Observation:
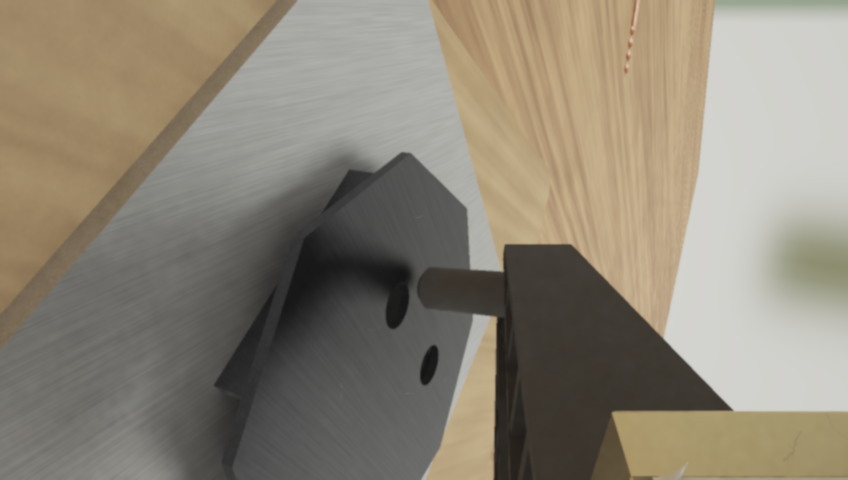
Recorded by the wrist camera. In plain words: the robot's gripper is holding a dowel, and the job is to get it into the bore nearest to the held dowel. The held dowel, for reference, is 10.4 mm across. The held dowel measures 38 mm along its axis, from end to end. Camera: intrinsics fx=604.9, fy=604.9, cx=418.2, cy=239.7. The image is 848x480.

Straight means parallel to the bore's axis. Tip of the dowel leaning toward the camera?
No
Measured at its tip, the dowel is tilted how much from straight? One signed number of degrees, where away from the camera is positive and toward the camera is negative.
+7°
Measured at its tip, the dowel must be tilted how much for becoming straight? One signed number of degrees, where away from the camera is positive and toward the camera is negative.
-7°
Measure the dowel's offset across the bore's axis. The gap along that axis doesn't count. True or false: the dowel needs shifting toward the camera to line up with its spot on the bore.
True
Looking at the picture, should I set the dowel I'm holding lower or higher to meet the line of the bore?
lower
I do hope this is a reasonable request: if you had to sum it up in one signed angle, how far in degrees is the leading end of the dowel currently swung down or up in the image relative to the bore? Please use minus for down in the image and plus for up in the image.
-7°
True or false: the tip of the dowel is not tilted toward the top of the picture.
True
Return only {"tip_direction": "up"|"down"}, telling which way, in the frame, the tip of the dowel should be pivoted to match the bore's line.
{"tip_direction": "up"}
